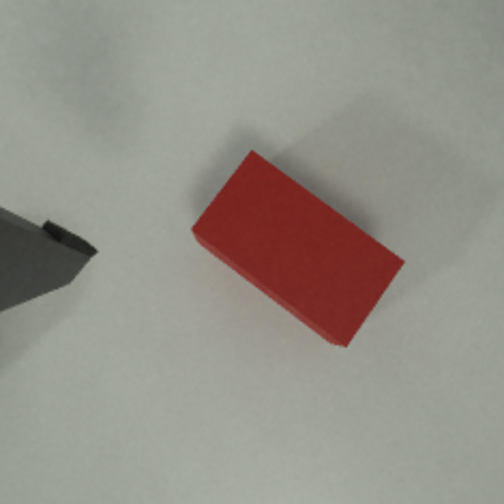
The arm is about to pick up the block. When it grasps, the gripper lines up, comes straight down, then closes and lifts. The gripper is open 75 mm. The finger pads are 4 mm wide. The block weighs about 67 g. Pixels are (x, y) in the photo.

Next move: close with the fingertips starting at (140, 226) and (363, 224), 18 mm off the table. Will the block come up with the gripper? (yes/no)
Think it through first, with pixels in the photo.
Way in: clear.
The fingers overlap it by 23 mm from their tips.
They meet a corner or a slope.
That's too steep for friction to hold.
Answer: no
